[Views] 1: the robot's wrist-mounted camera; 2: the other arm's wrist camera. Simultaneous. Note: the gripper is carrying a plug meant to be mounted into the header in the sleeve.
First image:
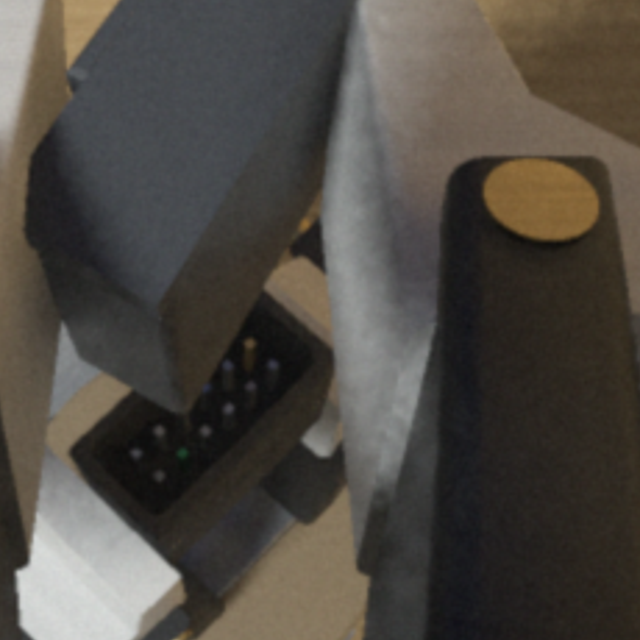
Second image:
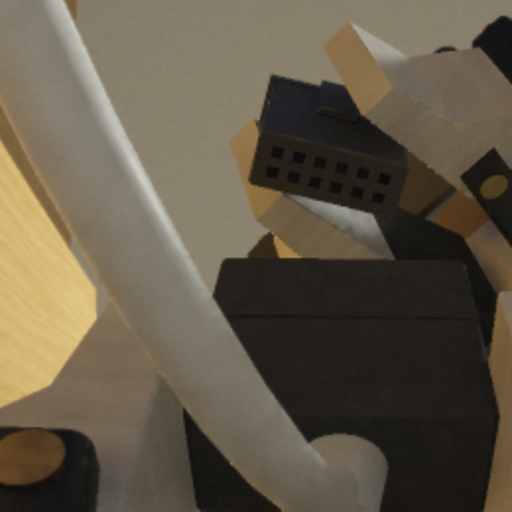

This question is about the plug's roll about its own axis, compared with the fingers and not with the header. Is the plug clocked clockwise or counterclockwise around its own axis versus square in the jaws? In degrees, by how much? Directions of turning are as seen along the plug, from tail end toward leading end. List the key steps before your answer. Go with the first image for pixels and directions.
Across its leading end, its midline runs from (155, 227) to (265, 285)
Square in the fingers, that would run from (146, 256) to (273, 256)
So it's rolled about 29° clockwise
Final answer: 29 degrees clockwise
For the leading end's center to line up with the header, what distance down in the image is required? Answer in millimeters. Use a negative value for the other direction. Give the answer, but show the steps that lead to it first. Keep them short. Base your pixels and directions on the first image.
Leading end at (209, 256), header at (205, 405)
Gap along the axis ≈ 32.5 mm
Pushed straight in, it lands at (215, 382)
Its miss has a component of 22.7 px up in the image
Scale that way ≈ 10.38 px/mm
Offset = 22.7 / 10.38 = 2.2 mm
Final answer: 2.2
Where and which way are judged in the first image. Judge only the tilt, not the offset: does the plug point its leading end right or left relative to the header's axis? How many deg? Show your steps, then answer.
Leading end at (209, 256)
20 mm back along its center line: (200, 113)
If it were straight, that would be at (203, 115)
The difference has a component of 2.6 px left
At about 19.4 px/mm, that's 2.6 / 19.4 = 0.1 mm
Its tail end leans asin(0.1 / 20) = 0° that way
Final answer: 0 degrees
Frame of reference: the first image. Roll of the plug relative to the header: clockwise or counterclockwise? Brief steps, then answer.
Across its leading end, its midline runs from (155, 227) to (265, 285)
Matched to the header, that would run from (165, 216) to (256, 297)
So it's rolled about 14° counterclockwise
Final answer: counterclockwise
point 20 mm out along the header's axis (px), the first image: (199, 342)
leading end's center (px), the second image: (328, 175)
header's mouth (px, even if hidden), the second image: (342, 307)
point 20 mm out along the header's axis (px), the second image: (344, 221)
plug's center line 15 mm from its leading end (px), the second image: (330, 136)
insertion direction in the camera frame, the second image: [0.00, 0.56, -0.83]
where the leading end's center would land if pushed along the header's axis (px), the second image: (321, 300)
